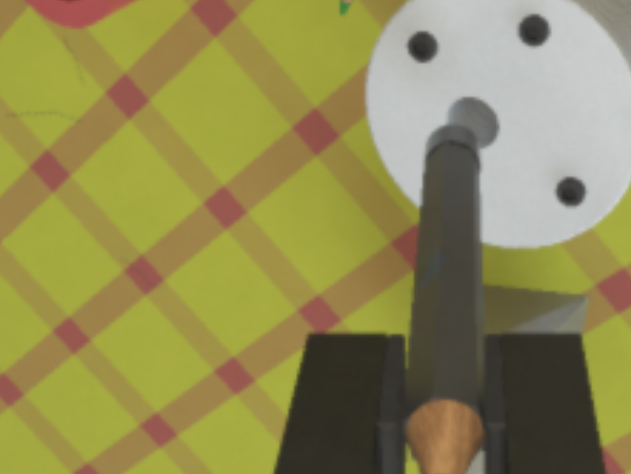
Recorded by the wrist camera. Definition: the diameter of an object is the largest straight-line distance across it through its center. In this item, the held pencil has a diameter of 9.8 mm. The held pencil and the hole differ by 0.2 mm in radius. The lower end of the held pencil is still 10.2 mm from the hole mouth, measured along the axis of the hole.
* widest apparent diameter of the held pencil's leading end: 44 px
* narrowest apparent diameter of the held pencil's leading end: 42 px
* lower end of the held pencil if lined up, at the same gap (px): (453, 145)
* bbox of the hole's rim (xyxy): [446, 97, 498, 149]
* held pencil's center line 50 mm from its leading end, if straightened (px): (334, 281)
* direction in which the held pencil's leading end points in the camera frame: [0.00, -0.40, 0.92]
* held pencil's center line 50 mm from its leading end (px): (449, 260)
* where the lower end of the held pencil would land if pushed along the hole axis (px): (471, 127)
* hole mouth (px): (472, 123)
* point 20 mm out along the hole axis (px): (433, 167)

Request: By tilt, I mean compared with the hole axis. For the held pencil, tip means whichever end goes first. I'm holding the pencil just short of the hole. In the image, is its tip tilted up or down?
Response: Down

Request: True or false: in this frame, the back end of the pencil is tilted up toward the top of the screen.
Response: True
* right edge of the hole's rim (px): (499, 127)
